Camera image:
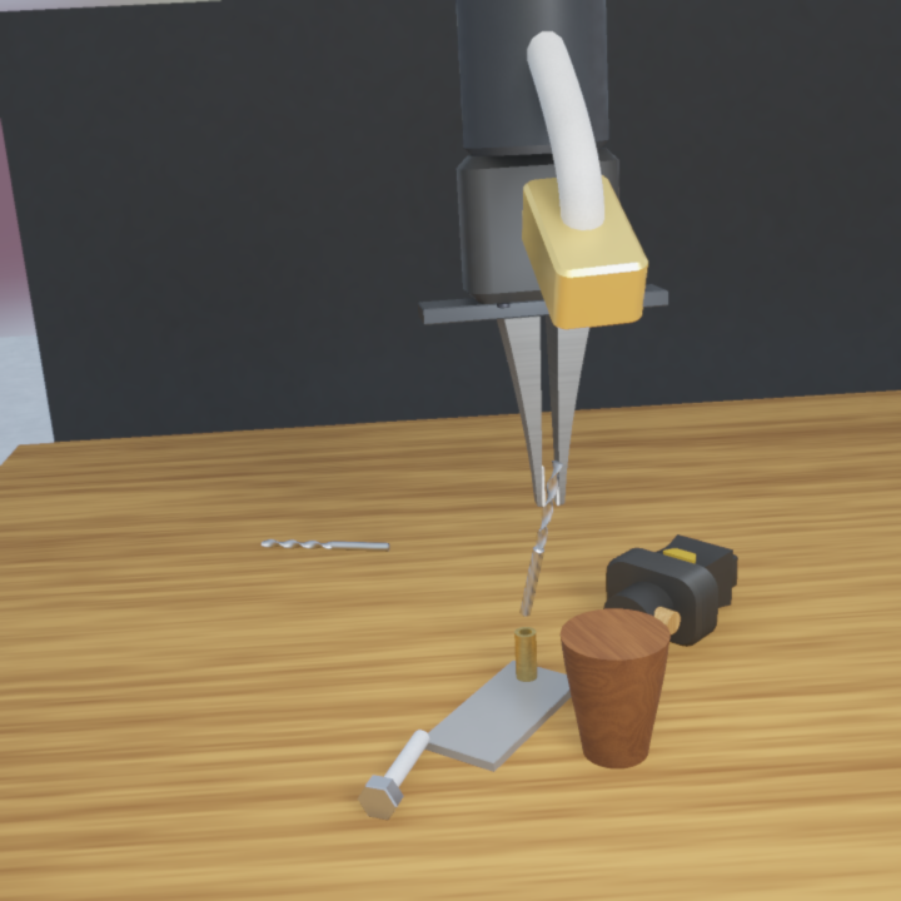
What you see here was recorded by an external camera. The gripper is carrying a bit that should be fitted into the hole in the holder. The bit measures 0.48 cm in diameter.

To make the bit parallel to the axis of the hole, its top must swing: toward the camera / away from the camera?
away

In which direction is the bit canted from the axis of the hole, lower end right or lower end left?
left

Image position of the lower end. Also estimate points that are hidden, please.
[524, 613]

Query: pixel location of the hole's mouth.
[525, 631]

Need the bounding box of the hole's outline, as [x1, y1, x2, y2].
[518, 628, 531, 635]

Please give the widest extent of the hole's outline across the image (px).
13 px

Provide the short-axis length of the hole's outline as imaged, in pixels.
6 px

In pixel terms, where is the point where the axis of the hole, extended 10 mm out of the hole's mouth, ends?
[524, 610]

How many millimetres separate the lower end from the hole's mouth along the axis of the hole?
8 mm

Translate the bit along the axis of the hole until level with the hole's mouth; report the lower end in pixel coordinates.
[525, 631]

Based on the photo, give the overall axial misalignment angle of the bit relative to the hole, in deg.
13°
